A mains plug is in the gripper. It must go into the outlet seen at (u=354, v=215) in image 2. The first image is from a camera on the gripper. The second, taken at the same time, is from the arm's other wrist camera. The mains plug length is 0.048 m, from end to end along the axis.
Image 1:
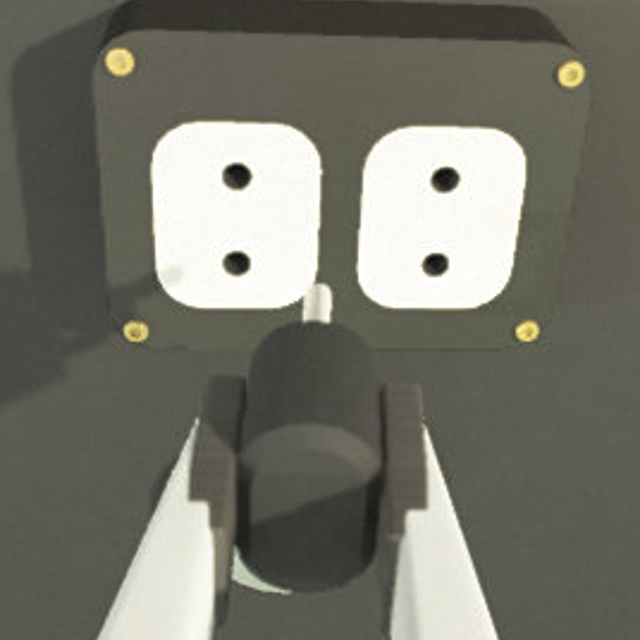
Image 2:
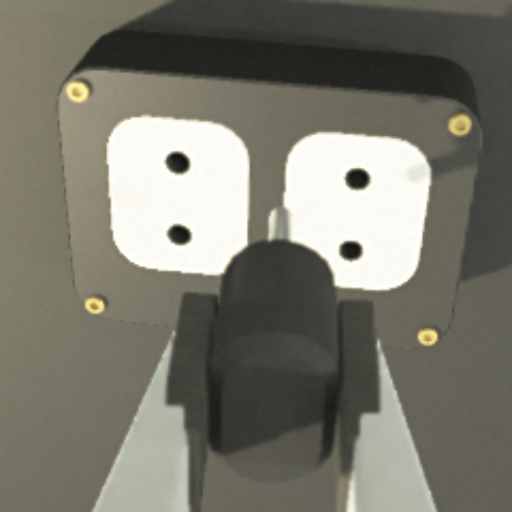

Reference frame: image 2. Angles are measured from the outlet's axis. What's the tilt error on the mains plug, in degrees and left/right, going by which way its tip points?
5° left

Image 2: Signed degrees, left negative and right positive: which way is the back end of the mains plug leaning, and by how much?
+5°

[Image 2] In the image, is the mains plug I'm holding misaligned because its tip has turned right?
No

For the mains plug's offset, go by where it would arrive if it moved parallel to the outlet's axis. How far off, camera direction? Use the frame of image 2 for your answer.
6.5 mm too close to the camera.

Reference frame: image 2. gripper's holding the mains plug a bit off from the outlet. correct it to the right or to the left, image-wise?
to the right
